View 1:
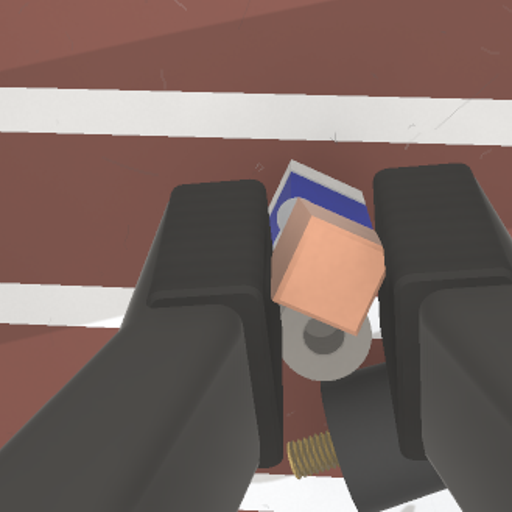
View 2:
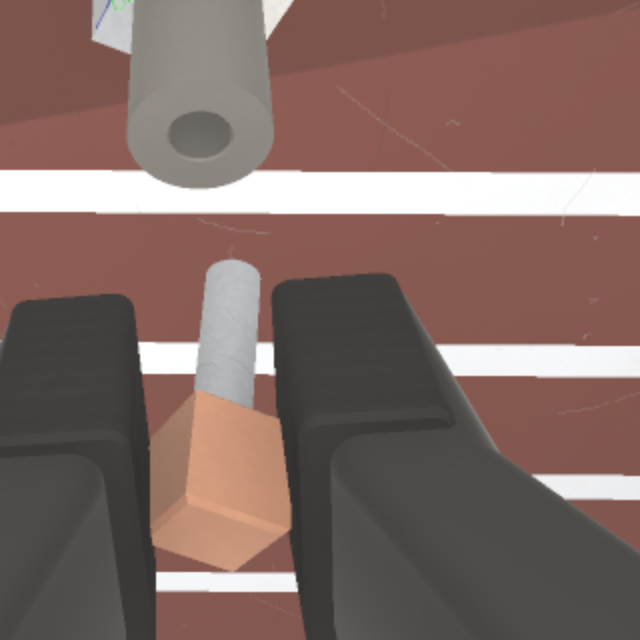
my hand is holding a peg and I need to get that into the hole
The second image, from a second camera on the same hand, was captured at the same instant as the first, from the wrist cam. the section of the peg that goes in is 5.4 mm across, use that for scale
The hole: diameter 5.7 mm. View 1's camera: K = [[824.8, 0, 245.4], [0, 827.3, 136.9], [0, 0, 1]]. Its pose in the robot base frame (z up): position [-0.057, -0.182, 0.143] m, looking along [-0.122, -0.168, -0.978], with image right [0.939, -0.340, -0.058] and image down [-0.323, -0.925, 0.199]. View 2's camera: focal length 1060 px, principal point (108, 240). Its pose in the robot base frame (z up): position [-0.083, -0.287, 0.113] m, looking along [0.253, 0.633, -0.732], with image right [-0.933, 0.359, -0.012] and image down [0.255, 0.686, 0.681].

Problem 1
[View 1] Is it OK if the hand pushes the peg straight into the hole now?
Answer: Not yet. Tilt the peg's back end 5° to the left, pivoting on its tip. Shift the peg 0.7 mm to the right and 17.4 mm further from the camera. Then push it straight in.
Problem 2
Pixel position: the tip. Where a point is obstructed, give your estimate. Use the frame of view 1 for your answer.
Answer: (296, 216)
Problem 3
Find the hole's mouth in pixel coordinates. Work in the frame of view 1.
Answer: (324, 335)
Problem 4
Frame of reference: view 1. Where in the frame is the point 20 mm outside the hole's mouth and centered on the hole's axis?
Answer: (336, 398)
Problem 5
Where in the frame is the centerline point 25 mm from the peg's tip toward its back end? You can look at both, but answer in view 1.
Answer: (328, 266)
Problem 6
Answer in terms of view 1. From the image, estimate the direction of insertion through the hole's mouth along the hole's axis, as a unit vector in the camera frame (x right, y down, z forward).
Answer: [0.02, -0.12, 0.99]
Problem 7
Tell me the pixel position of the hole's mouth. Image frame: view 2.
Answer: (199, 137)
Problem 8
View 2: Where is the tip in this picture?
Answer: (233, 272)
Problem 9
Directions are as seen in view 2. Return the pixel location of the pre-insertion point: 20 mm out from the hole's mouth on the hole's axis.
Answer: (203, 311)
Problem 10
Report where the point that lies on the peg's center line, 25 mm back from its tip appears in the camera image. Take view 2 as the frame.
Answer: (215, 495)
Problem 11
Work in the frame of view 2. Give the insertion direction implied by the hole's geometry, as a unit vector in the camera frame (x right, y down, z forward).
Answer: [0.05, -0.74, 0.67]
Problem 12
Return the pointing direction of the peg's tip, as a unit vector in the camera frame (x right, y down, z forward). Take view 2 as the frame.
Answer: [0.14, -0.74, 0.66]
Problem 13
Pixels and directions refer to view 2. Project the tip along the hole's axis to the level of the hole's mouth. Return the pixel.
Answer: (233, 262)
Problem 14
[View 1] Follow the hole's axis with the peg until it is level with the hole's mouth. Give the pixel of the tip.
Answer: (295, 214)
